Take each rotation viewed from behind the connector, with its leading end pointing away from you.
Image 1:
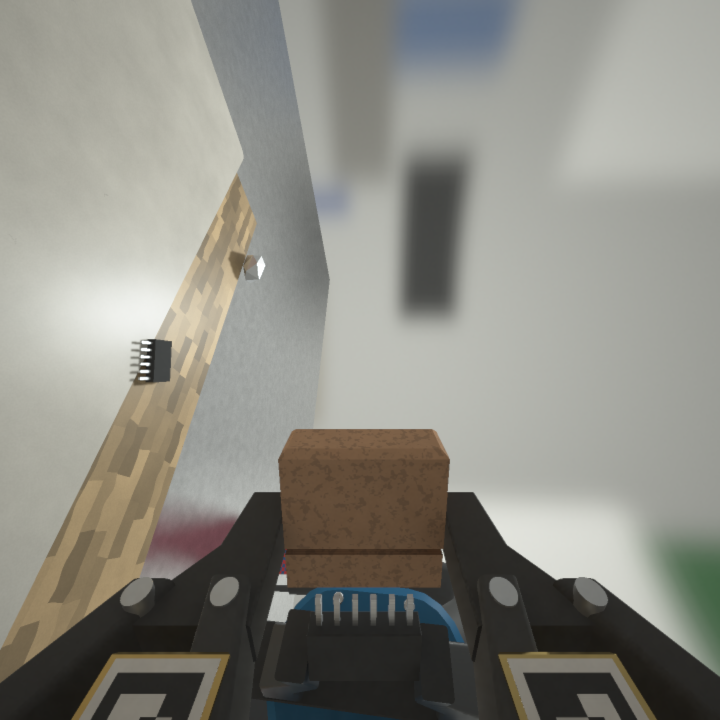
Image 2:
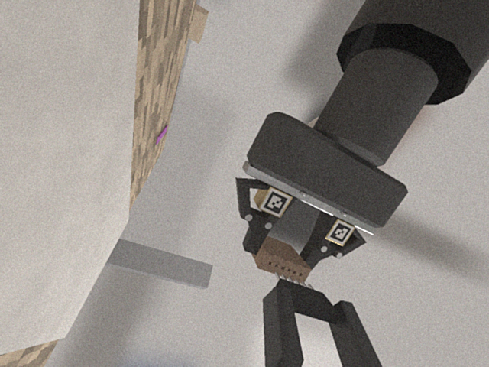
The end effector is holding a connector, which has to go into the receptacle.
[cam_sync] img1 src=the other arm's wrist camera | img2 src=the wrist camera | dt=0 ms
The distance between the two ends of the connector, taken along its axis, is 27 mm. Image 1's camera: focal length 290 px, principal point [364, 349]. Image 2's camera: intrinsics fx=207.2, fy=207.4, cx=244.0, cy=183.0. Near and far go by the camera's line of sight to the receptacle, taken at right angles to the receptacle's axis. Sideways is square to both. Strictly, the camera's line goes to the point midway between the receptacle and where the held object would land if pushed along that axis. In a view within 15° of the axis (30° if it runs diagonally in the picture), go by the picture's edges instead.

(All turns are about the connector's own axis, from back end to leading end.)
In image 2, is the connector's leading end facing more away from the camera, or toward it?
Away
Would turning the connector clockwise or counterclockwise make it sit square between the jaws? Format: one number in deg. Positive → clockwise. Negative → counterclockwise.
-6
